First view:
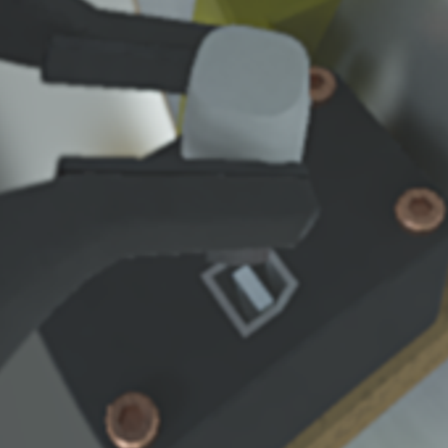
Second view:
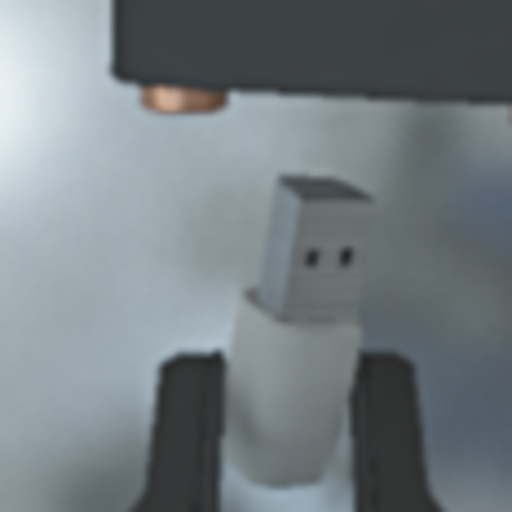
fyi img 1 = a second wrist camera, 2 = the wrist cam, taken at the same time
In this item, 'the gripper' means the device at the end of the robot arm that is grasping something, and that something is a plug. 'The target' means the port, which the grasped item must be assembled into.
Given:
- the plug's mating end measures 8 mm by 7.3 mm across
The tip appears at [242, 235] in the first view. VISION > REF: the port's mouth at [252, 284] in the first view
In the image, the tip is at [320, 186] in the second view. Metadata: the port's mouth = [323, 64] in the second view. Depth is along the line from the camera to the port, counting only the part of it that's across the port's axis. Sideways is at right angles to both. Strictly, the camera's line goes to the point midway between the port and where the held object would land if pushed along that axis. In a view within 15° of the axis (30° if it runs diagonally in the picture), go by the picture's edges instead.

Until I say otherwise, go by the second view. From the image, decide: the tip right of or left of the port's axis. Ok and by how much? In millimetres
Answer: 0 mm

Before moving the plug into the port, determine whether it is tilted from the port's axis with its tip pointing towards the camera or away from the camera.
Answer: towards

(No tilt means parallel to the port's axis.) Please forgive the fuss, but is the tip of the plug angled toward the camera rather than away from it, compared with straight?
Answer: Yes

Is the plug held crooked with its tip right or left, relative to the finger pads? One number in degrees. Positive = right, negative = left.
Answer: 9

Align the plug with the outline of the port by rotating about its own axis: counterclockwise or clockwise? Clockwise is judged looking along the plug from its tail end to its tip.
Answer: counterclockwise

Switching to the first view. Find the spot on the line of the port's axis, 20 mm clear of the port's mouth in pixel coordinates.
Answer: [232, 190]

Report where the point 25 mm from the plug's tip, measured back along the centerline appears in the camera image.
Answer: [247, 101]

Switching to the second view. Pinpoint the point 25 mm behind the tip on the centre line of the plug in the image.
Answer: [279, 426]

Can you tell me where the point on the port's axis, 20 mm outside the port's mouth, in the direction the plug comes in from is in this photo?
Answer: [317, 277]

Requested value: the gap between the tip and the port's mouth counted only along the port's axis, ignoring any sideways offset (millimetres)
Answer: 11 mm

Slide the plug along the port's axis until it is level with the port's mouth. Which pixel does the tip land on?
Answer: [323, 64]

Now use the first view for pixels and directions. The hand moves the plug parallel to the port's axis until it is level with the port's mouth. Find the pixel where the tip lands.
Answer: [252, 283]
